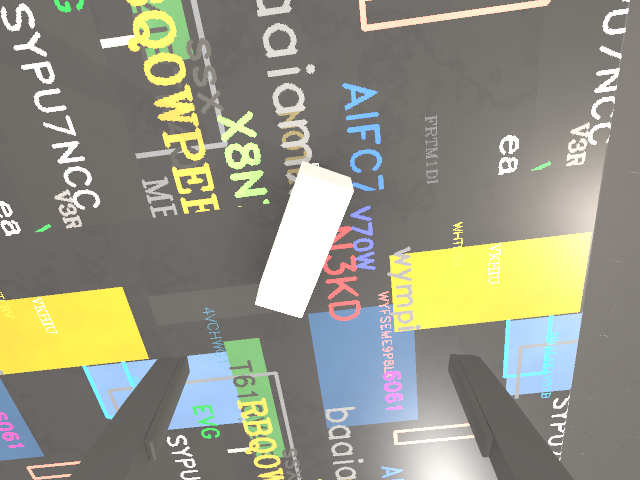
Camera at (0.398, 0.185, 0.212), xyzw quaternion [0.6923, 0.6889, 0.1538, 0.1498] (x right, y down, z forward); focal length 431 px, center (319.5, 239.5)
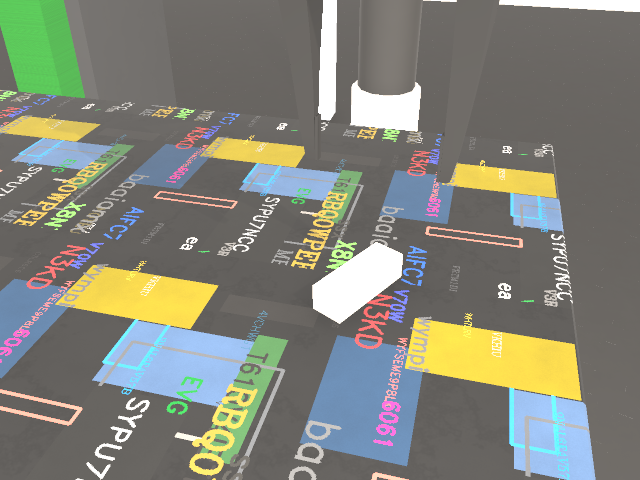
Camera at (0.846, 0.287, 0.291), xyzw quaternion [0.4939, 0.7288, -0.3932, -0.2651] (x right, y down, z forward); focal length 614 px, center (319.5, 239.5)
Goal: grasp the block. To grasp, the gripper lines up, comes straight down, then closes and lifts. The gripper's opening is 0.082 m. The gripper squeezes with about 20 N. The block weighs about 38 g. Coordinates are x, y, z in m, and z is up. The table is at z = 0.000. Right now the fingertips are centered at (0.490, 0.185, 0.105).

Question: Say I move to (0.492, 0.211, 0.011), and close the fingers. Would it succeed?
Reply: No.

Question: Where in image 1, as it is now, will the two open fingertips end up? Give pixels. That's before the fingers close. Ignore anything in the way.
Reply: (290, 243) and (448, 242)

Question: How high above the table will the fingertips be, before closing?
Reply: 0.011 m
